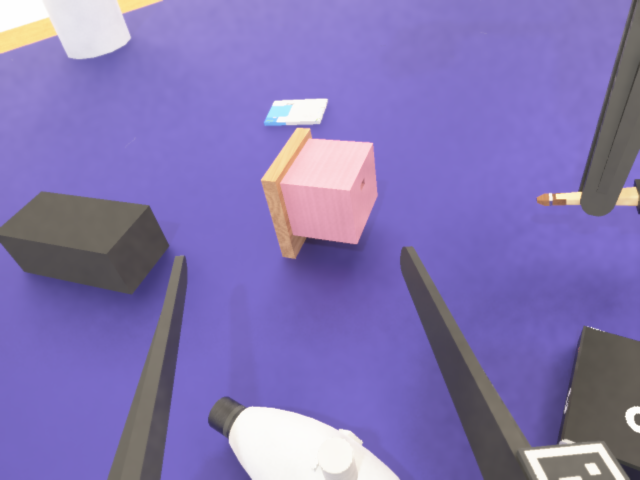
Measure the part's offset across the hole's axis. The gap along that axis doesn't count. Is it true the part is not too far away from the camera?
No
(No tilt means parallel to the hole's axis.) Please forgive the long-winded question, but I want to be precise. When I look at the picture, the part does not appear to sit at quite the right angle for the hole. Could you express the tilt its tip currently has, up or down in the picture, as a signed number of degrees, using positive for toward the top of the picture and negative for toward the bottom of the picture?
-8°
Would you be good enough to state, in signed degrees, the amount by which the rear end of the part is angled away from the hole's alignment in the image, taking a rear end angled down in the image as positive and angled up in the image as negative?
-8°
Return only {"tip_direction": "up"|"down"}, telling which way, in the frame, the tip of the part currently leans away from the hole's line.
{"tip_direction": "down"}
